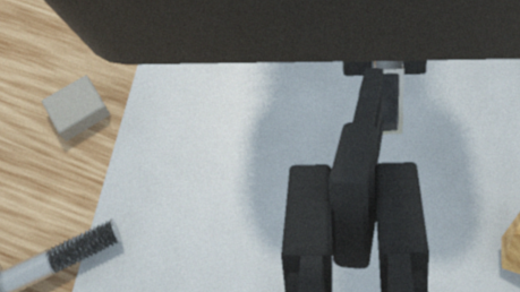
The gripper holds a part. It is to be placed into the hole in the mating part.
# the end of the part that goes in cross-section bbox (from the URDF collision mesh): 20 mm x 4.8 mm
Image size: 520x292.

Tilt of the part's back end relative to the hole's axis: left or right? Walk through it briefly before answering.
Tip at (374, 97)
30 mm back along its center line: (360, 167)
If it were straight, that would be at (380, 179)
The difference has a component of 18.9 px left
At about 4.35 px/mm, that's 18.9 / 4.35 = 4.3 mm
Its back end leans asin(4.3 / 30) = 8° that way, so its tip points right
=> left
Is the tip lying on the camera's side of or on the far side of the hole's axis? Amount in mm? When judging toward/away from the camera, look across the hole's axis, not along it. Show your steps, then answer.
Tip at (374, 97), hole at (389, 102)
Gap along the axis ≈ 5.1 mm
Pushed straight in, it lands at (374, 85)
Its miss has a component of 18.6 px towards the camera
Scale that way ≈ 2.84 px/mm
Offset = 18.6 / 2.84 = 6.5 mm
=> camera's side, 6.5 mm
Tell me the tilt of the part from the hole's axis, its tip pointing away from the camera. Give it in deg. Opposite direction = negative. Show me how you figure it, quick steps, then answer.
If it were straight, the part would be seen about 39° from end-on
It's seen about 33° from end-on
Its back end leans 39 - 33 = 6° towards the camera, so its tip points away from the camera
=> 6
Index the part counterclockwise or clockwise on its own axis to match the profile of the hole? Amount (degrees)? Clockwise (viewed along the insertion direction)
clockwise, 1 degree
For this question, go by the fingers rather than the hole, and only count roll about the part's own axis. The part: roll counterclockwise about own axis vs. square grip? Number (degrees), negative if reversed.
0
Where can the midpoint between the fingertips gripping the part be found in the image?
(353, 185)
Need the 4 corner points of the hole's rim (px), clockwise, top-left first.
(379, 73), (399, 72), (398, 130), (379, 131)
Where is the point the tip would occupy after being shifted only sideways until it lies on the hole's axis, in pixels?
(390, 114)
